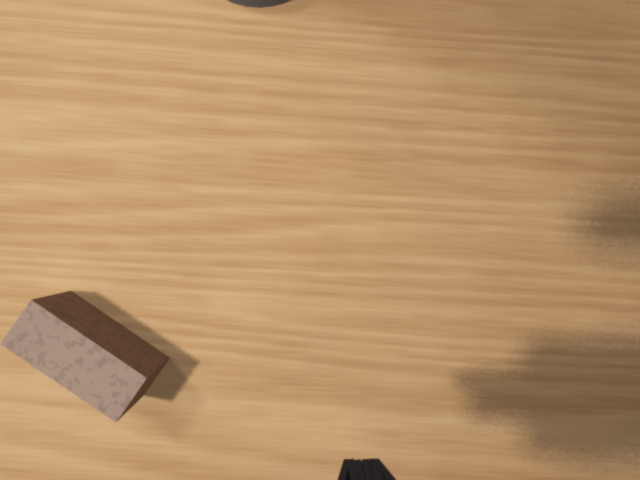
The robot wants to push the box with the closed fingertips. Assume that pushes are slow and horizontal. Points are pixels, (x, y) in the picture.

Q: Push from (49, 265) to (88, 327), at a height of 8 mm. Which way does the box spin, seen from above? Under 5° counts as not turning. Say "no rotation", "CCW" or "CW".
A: no rotation
